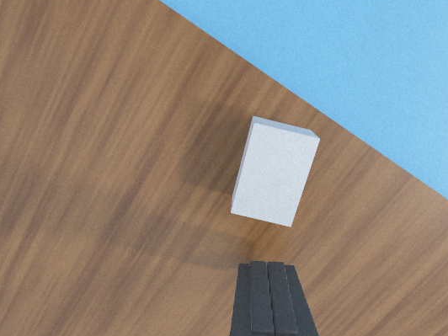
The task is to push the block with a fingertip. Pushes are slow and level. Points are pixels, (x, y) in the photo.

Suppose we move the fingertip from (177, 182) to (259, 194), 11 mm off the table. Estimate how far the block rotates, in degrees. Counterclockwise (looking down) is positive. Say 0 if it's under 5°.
37
